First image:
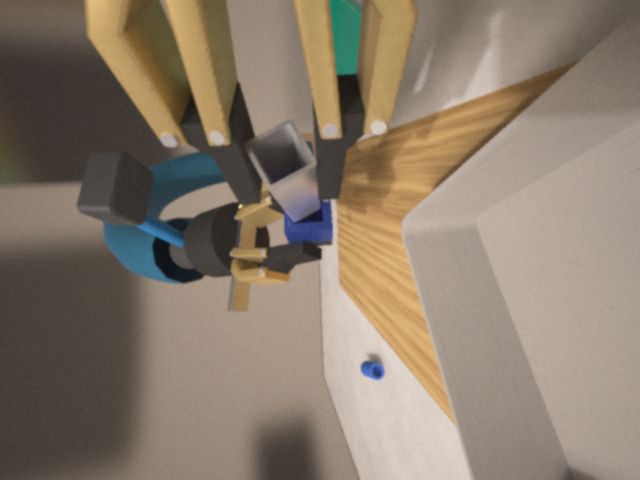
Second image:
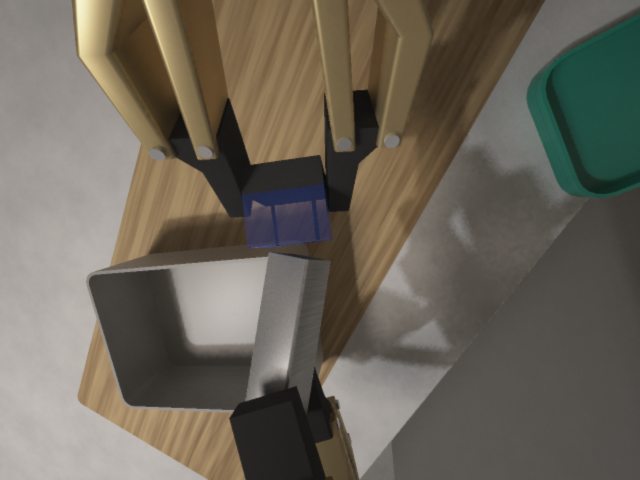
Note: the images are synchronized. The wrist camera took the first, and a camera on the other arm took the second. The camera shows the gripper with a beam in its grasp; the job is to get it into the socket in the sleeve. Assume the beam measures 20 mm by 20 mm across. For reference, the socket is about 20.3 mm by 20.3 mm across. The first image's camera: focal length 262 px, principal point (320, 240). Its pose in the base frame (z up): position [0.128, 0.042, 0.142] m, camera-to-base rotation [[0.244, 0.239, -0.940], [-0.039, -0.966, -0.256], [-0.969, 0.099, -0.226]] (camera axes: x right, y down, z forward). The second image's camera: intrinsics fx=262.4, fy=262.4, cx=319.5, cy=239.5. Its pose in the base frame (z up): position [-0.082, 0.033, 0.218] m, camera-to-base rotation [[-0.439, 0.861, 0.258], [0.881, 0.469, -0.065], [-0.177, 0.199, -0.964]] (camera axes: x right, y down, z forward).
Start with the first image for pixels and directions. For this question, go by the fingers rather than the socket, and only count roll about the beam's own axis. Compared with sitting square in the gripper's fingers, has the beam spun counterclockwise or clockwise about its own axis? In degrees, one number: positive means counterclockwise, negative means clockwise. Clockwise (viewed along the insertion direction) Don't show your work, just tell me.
26

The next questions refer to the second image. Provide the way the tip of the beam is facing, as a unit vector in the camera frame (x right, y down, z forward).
[0.15, -0.99, 0.01]

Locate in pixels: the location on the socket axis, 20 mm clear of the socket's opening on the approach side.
(300, 288)

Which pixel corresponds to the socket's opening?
(295, 243)

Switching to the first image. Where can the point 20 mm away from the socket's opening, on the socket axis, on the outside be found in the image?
(305, 194)

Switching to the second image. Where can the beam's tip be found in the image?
(300, 256)

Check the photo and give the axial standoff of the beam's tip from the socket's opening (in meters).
0.0058 m

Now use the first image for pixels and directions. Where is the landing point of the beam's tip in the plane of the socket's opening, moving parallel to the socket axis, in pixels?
(301, 206)

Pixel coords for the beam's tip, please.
(300, 202)

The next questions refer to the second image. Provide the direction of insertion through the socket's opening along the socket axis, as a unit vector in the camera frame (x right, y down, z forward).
[-0.11, -0.99, 0.03]

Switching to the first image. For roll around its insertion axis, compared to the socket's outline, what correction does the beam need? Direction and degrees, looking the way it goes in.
Clockwise 26°

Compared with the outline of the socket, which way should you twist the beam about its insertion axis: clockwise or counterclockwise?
Twist it clockwise.

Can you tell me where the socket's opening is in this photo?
(307, 208)

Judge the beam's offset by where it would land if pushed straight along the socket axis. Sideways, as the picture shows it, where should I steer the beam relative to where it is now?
Further right

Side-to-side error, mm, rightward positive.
-3.9 mm

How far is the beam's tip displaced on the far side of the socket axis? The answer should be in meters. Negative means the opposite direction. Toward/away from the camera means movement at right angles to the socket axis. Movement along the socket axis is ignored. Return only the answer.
0.0028

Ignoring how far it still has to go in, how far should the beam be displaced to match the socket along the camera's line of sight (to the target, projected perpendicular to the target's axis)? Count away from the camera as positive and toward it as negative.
-2.8 mm

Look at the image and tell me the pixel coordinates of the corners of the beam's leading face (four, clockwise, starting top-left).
(279, 196), (306, 181), (321, 207), (294, 222)

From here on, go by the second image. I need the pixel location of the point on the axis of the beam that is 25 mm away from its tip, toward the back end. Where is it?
(291, 314)

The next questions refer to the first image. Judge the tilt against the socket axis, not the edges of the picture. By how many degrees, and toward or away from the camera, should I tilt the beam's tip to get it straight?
15 degrees, toward the camera.

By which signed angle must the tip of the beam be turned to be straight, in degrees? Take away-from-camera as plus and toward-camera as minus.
-15°

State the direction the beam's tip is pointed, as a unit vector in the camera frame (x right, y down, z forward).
[0.02, 0.07, 1.00]

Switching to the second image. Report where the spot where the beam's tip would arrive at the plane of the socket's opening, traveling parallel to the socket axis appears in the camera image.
(299, 243)

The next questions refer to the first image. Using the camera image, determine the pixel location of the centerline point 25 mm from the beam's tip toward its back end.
(296, 192)

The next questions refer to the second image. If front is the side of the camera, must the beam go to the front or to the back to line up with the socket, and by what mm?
To the back, 4.6 mm.

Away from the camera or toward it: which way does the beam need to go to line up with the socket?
away

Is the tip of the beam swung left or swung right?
It's swung right.
